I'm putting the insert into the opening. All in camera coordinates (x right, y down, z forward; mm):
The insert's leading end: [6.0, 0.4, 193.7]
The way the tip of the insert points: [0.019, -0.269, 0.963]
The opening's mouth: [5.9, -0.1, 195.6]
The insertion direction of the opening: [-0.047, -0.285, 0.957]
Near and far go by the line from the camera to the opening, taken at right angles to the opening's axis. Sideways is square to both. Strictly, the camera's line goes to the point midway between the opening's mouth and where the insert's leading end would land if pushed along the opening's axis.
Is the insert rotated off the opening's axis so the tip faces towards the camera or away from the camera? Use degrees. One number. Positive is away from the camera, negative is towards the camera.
2

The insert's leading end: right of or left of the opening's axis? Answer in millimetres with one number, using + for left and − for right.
0.0

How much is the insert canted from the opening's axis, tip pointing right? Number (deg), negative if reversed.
3
